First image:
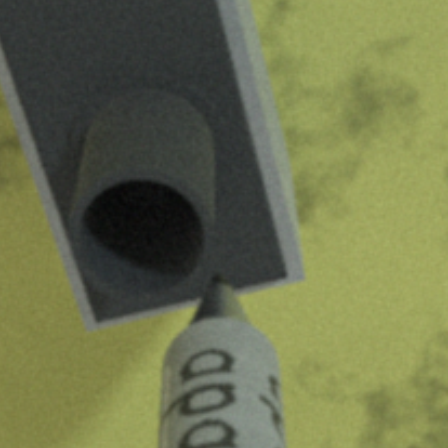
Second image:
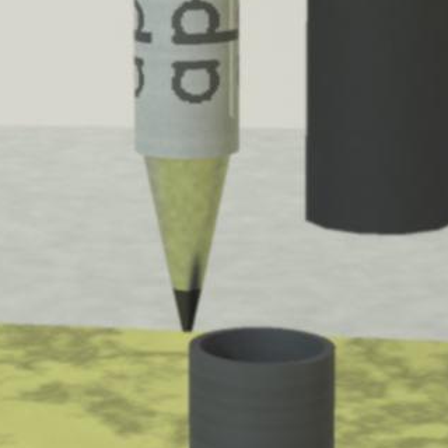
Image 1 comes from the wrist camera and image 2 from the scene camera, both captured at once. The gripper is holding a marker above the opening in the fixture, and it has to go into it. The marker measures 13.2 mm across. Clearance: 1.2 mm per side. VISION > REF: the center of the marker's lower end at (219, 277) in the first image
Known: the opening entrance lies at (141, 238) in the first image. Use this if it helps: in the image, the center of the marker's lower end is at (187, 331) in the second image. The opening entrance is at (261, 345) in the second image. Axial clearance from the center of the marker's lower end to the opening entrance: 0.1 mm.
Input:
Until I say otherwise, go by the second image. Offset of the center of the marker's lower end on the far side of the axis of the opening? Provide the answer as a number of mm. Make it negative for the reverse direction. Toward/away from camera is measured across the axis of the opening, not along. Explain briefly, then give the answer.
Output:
The second image: leading end at (187, 331), opening at (261, 345)
The first image: leading end at (219, 277), opening at (141, 238)
Let g be the gap along the axis, d the offset away from the second image's camera, and s the offset to the right in the second image
s ≈ -9.4 mm
In the second image it looks 1.7 mm out along the axis: 0.96 g + 0.27 d + 0.01 s = 1.7
In the first image it looks 3.8 mm out along the axis: 0.41 g + 0.9 d + 0.15 s = 3.8
Solving: g = 0.3 mm, d = 5.7 mm
So: 5.7
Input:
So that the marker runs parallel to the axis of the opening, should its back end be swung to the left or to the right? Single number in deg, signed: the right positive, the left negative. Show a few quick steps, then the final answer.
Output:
Leading end at (187, 331)
30 mm back along its center line: (186, 103)
If it were straight, that would be at (186, 103)
The difference has a component of 0.0 px to the left
At about 7.98 px/mm, that's 0.0 / 7.98 = 0.0 mm
Its back end leans asin(0.0 / 30) = 0° that way
So: 0
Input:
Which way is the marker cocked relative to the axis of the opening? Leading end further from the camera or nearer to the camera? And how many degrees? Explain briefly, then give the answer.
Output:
If it were straight, the marker would be seen about 75° from end-on
It's seen about 75° from end-on
Its back end leans 75 - 75 = 0°
So: 0°
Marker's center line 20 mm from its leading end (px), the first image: (220, 352)
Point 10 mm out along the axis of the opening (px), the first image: (138, 272)
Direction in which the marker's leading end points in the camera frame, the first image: [-0.01, -0.53, 0.85]
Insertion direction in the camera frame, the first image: [-0.01, -0.53, 0.85]
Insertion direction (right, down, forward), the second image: [0.04, 0.98, 0.19]
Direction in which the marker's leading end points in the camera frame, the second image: [0.04, 0.98, 0.19]
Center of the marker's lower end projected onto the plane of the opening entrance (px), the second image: (187, 332)
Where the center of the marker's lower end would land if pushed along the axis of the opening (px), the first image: (219, 276)
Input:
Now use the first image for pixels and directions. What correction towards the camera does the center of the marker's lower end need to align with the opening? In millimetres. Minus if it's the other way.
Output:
4.8
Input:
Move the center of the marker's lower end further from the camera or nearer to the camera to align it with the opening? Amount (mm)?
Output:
4.8 mm nearer
